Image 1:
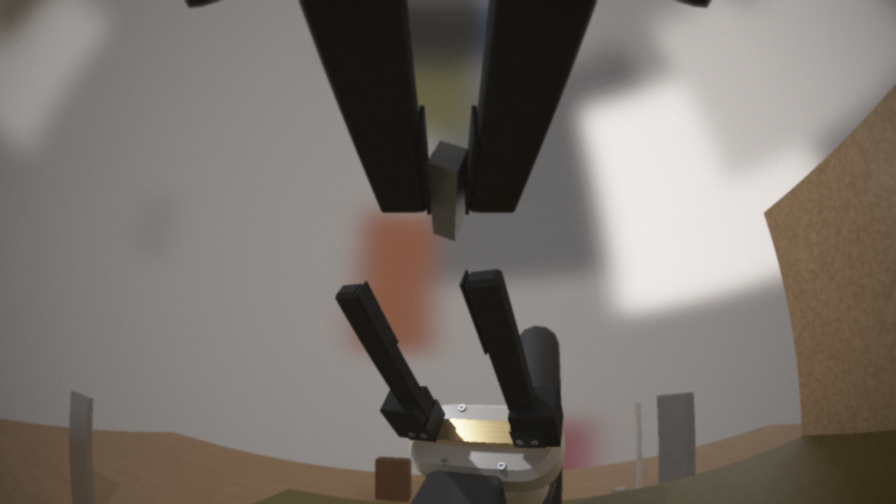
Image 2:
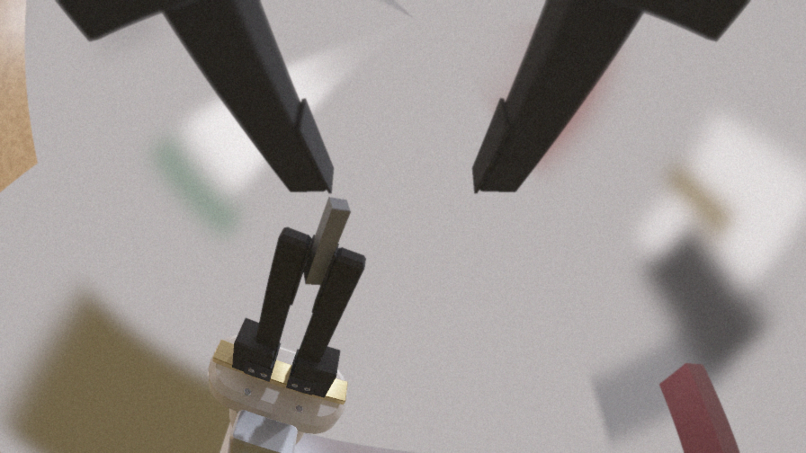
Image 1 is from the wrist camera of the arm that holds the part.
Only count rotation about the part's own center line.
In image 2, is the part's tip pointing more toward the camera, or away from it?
Toward
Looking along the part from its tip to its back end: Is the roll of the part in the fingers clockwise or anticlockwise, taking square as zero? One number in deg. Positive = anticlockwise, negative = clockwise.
21.5
